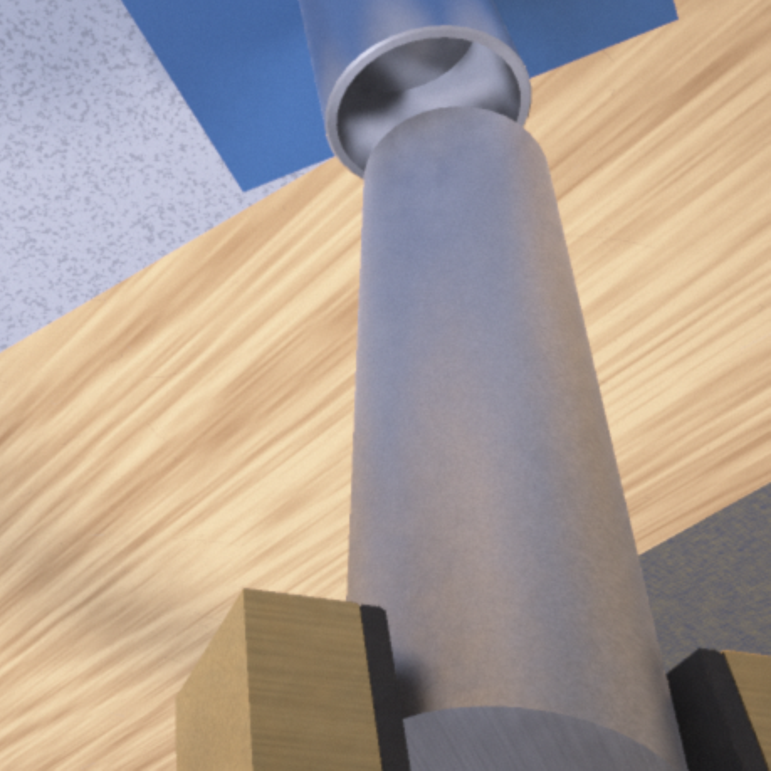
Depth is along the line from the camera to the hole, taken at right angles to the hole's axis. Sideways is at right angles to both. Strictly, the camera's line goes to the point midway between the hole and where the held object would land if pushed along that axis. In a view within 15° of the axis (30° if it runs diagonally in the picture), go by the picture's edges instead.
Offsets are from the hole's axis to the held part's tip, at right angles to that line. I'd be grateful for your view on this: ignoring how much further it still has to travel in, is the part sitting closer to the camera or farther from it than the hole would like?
farther
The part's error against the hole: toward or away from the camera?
Away
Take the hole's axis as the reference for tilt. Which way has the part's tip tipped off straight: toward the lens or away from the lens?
Away from the lens, by 10°.
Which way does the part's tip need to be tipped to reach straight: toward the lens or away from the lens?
Toward the lens, by 10°.
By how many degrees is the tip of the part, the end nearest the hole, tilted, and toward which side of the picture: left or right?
7° to the right
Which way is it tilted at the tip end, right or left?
right
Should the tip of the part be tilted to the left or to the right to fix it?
The tip should be tilted to the left.
